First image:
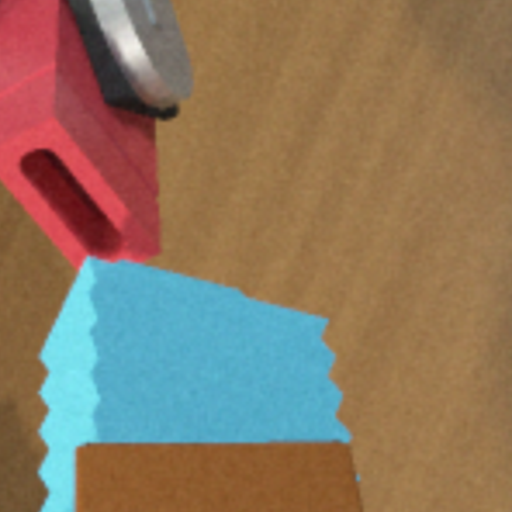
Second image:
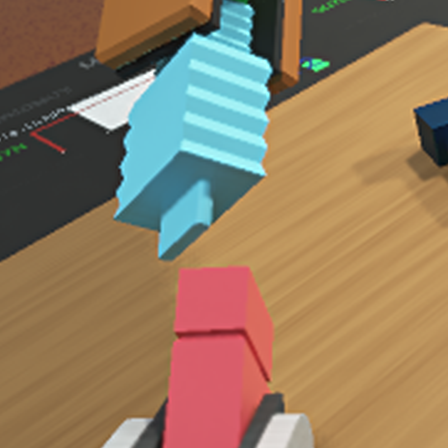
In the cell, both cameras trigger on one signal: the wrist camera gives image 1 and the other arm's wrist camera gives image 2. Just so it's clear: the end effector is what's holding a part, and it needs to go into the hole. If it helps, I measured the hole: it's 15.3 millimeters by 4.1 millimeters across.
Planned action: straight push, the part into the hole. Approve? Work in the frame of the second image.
No. Swing the part's tail end 2 deg towards the camera, pivoting on its leading end. Twist it 37 deg clockwise, as seen from its tail end. Move the part 6 mm right and 7 mm towards the camera. Then guide it straight in.

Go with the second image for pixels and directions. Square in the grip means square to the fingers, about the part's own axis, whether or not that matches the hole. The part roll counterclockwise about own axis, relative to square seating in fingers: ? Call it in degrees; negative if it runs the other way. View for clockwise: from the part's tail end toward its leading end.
-19
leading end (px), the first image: (177, 283)
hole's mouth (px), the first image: (73, 205)
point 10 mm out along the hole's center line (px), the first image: (71, 271)
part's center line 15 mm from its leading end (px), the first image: (188, 402)
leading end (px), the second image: (183, 242)
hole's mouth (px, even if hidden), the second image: (229, 298)
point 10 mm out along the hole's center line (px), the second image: (233, 230)
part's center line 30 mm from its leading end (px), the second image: (200, 69)
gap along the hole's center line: 11 mm
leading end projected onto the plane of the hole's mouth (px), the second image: (176, 318)
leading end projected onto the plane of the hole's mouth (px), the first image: (173, 208)

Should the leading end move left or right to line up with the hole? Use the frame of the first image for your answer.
left

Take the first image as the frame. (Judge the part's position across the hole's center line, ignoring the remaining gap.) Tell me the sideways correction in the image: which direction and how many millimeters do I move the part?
Left, 10 mm
